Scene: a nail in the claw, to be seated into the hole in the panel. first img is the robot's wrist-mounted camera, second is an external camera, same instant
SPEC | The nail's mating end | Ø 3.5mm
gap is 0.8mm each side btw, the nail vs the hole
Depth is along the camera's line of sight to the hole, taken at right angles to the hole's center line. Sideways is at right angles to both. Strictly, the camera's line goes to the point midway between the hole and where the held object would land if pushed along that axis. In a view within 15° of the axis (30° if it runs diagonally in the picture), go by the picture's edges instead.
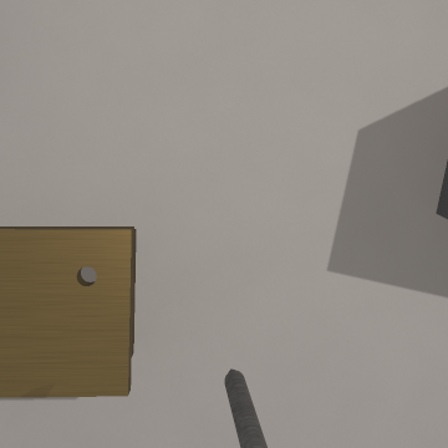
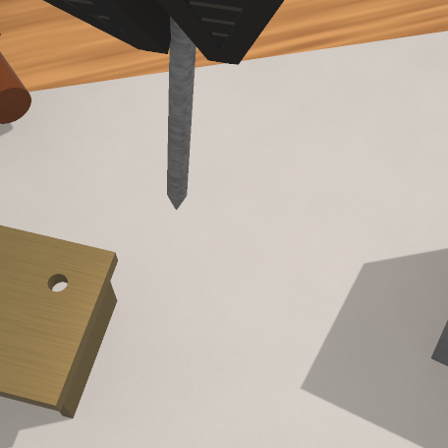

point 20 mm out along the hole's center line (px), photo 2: (38, 243)
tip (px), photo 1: (231, 370)
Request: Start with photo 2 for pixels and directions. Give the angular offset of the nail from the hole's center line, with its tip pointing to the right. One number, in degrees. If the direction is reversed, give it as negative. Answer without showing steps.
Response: -5.3
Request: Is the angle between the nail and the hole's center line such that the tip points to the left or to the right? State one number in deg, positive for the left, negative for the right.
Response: 5.3
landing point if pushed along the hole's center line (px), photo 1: (233, 292)
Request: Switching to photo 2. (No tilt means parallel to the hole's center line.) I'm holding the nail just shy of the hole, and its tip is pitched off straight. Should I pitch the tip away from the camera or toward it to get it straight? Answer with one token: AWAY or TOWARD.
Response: TOWARD
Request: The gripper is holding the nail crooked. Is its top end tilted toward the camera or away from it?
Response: toward
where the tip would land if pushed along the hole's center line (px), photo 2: (196, 332)
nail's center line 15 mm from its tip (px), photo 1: (240, 402)
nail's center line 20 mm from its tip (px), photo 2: (178, 143)
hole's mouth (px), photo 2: (57, 282)
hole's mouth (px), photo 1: (86, 276)
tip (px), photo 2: (176, 208)
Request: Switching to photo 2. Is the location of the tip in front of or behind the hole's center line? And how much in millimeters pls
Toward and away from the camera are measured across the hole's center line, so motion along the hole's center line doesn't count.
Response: 25.5 mm in front
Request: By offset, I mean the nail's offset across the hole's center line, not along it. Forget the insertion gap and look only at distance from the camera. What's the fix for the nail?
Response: Move it away from the camera.
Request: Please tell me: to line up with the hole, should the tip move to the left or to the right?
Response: left
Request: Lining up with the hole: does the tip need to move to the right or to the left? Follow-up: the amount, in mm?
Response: 28.4 mm left
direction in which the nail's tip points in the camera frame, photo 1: [-0.17, 0.05, 0.98]
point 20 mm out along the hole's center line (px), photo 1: (68, 295)
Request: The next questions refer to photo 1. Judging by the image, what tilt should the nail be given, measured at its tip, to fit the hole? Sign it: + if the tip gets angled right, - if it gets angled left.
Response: 6.4°
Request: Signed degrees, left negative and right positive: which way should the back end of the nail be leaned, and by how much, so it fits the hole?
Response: -6.4°
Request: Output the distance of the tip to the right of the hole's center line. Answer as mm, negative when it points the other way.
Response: 37.9
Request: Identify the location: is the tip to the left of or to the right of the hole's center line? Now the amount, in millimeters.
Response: 37.9 mm right
